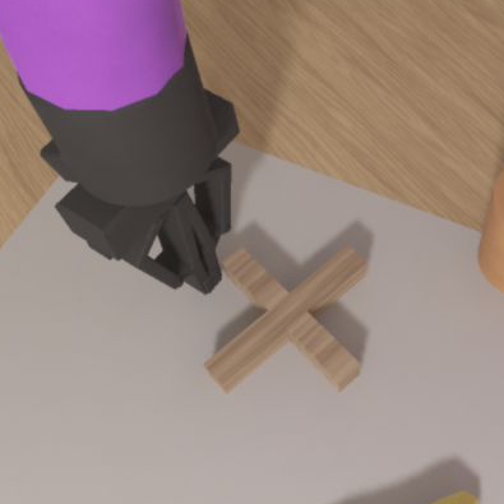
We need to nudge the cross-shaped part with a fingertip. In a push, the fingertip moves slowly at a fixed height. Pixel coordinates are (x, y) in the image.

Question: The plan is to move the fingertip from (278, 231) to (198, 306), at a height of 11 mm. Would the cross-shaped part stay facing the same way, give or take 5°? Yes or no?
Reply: No
